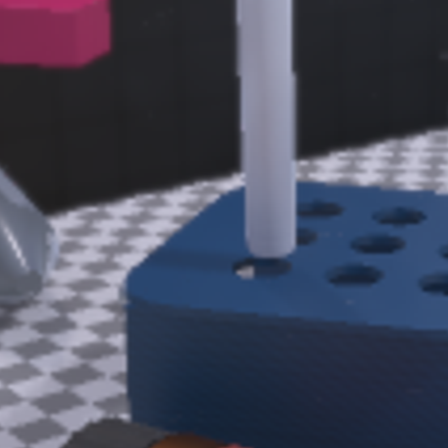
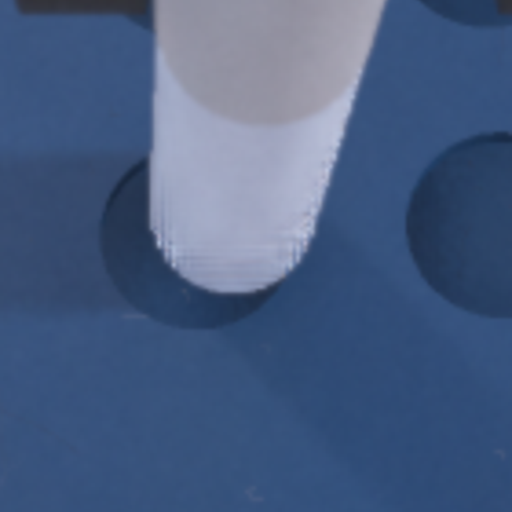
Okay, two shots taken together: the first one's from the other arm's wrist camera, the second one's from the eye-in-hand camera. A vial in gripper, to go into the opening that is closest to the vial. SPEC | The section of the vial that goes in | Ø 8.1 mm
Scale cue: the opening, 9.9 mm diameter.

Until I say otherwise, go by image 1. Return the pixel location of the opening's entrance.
(261, 267)
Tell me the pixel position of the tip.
(271, 247)
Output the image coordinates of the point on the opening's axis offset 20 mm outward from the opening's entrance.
(259, 149)
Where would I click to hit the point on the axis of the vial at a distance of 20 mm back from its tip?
(268, 133)
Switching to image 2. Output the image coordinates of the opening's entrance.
(197, 235)
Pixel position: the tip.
(232, 215)
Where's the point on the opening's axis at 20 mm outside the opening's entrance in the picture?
(189, 109)
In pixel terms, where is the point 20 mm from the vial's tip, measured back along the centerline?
(244, 140)
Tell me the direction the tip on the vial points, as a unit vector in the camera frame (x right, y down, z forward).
[-0.06, 0.11, 0.99]
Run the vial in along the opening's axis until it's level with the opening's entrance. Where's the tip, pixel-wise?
(232, 236)
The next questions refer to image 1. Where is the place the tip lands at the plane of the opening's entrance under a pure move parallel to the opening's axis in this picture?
(272, 268)
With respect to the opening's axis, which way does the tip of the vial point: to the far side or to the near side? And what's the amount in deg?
Far side, 8°
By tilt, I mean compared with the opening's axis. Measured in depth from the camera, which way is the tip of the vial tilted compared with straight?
Away from the camera
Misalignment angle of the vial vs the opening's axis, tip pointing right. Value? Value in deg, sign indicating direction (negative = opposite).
1
